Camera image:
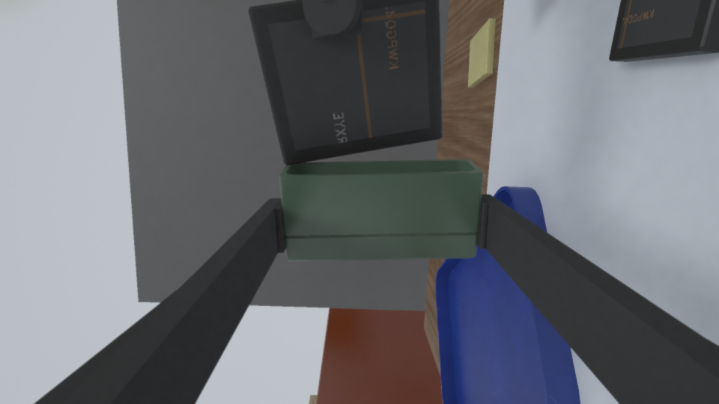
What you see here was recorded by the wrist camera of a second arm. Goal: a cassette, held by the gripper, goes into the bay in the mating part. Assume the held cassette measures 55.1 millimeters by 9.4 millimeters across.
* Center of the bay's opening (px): [379, 167]
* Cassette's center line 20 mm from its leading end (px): [355, 90]

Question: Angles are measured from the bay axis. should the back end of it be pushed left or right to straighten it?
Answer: right

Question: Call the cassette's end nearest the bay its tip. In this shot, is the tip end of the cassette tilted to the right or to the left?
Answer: It's tilted to the right.

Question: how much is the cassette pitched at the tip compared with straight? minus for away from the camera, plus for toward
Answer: -9°

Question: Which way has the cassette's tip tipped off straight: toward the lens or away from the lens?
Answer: Away from the lens, by 9°.
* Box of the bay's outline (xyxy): [288, 160, 474, 174]
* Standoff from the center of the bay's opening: 3.9 mm

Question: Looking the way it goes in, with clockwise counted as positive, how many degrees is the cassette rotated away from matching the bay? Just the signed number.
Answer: -8

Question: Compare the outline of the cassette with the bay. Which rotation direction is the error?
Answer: Counterclockwise
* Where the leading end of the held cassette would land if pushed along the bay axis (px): [363, 159]

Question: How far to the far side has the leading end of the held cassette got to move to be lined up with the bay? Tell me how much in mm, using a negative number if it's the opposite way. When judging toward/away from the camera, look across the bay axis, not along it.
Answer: -11.4

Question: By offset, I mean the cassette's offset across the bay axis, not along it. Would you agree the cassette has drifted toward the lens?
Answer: No
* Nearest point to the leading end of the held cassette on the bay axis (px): [379, 155]

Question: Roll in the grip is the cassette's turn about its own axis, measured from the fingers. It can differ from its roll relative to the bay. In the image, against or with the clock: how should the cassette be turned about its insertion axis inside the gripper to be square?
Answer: with the clock

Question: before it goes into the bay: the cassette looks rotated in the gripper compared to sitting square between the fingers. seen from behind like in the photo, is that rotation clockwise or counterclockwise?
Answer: counterclockwise
